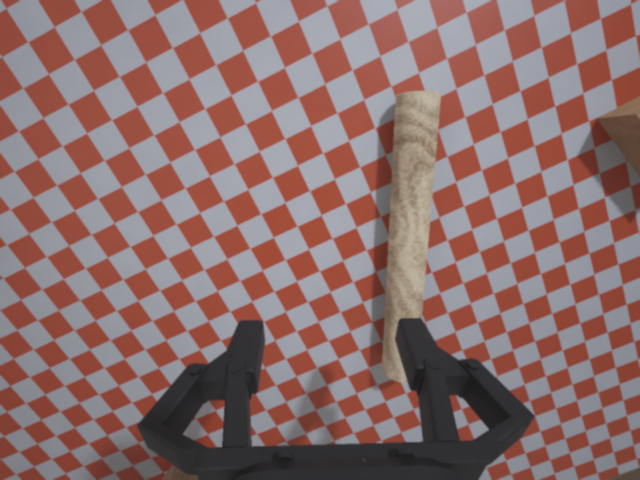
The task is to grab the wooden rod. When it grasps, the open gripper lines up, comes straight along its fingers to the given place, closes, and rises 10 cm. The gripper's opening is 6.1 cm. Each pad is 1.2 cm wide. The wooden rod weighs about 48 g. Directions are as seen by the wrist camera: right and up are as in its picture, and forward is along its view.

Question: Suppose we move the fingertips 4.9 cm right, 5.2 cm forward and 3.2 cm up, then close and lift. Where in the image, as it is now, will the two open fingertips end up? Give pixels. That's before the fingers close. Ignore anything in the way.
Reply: (358, 256) and (455, 255)

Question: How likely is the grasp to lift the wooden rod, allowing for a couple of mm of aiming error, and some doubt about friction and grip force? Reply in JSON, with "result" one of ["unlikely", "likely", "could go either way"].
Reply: {"result": "likely"}

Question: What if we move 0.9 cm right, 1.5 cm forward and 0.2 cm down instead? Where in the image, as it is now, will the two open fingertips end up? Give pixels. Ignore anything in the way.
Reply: (288, 325) and (407, 324)

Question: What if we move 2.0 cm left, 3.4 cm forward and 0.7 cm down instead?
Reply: (238, 326) and (346, 325)

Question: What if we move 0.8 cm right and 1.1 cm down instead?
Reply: (282, 354) and (413, 352)

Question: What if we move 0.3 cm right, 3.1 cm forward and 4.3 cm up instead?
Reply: (280, 237) and (389, 237)
